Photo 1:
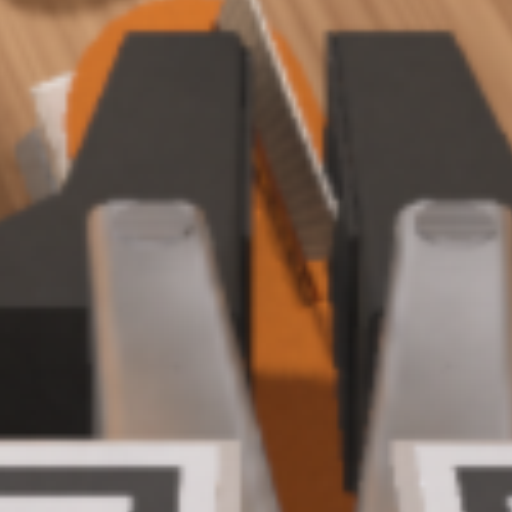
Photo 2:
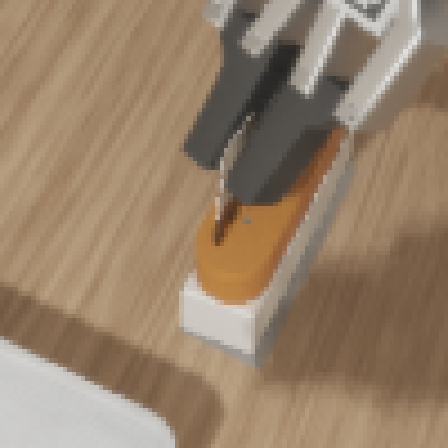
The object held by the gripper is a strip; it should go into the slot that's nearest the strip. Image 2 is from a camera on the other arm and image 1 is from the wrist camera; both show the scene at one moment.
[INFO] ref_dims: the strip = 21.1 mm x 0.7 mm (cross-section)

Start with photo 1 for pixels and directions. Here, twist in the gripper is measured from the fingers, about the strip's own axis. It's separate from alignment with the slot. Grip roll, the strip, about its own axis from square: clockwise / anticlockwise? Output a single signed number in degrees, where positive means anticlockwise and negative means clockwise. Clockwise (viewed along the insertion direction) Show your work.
Across its tip, its midline runs from [211, 37] to [295, 260]
Square in the fingers, that would run from [252, 30] to [252, 269]
So it's rolled about 21° anticlockwise
Answer: 21

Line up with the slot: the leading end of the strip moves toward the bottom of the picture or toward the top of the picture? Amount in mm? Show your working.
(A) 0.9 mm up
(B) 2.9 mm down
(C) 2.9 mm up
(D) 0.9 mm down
Tip at [252, 146], slot at [262, 183]
Gap along the axis ≈ 1.5 mm
Pushed straight in, it lands at [251, 150]
Its miss has a component of 32.8 px toward the top of the picture
Scale that way ≈ 11.29 px/mm
Offset = 32.8 / 11.29 = 2.9 mm
Answer: B

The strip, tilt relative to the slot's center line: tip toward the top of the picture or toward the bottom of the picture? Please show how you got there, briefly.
Tip at [252, 146]
30 mm back along its center line: [289, 112]
If it were straight, that would be at [286, 55]
The difference has a component of 55.4 px toward the bottom of the picture
At about 13.68 px/mm, that's 55.4 / 13.68 = 4.0 mm
Its back end leans asin(4.0 / 30) = 8° that way, so its tip points toward the top of the picture
Answer: up

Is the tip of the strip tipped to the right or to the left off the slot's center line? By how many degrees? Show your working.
Tip at [252, 146]
30 mm back along its center line: [289, 112]
If it were straight, that would be at [286, 55]
The difference has a component of 2.7 px to the right
At about 13.78 px/mm, that's 2.7 / 13.78 = 0.2 mm
Its back end leans asin(0.2 / 30) = 0° that way
Answer: 0 deg

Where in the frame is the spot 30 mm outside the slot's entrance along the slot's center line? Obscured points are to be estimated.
[297, 100]

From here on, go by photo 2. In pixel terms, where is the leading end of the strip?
[228, 220]

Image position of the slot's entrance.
[233, 216]

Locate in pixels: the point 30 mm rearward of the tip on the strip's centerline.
[239, 141]

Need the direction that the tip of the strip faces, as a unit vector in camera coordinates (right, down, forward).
[0.04, 0.57, 0.82]

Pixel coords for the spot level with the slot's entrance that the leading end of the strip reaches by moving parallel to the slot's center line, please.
[228, 224]
